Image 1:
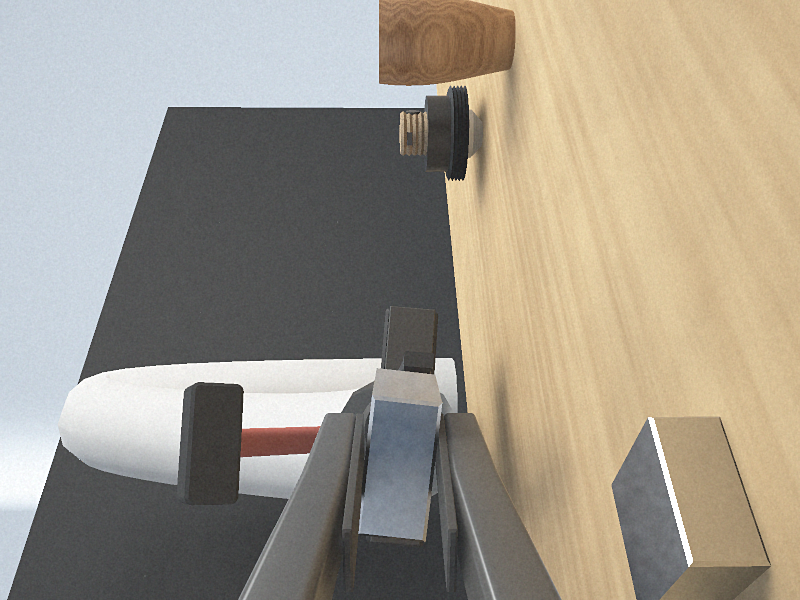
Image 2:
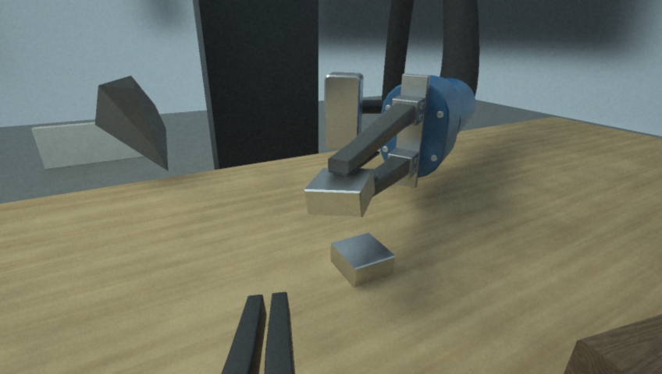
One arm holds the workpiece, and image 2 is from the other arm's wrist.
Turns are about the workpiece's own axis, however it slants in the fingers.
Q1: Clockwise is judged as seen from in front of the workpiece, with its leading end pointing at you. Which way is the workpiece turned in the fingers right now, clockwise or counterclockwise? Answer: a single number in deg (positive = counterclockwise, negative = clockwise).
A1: 6
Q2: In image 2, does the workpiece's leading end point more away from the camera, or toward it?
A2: Toward
